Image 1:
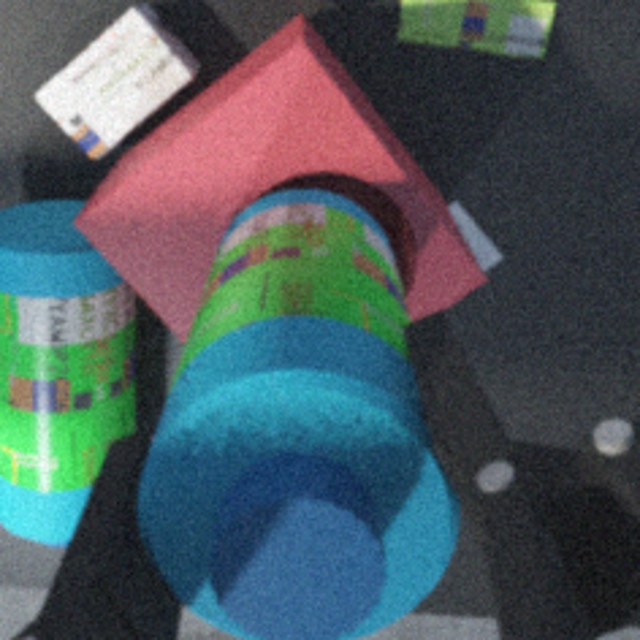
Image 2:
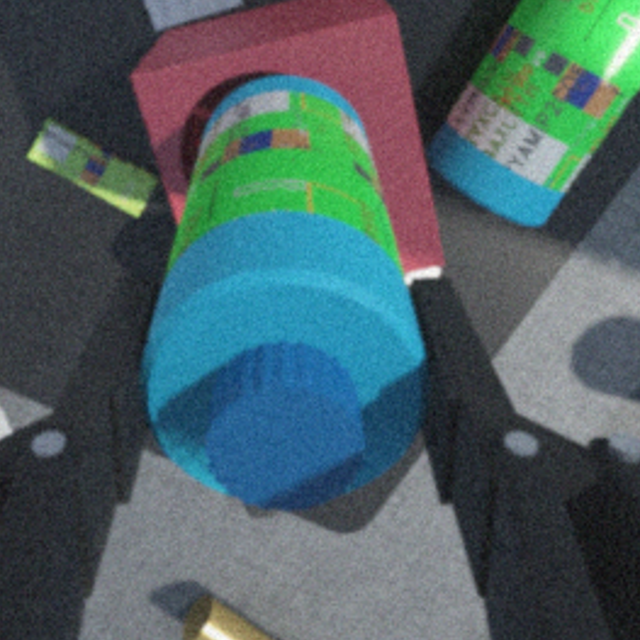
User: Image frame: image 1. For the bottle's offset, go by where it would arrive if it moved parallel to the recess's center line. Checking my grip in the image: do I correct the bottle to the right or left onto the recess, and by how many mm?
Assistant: Right, 6 mm
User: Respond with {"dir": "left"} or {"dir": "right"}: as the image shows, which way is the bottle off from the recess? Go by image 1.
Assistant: {"dir": "left"}
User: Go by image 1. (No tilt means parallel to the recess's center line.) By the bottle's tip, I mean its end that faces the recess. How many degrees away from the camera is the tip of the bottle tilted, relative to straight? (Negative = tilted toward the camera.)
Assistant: 3°
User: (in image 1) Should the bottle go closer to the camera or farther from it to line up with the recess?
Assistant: Closer
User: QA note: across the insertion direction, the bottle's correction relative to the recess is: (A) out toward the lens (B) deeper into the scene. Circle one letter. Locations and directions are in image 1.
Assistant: A
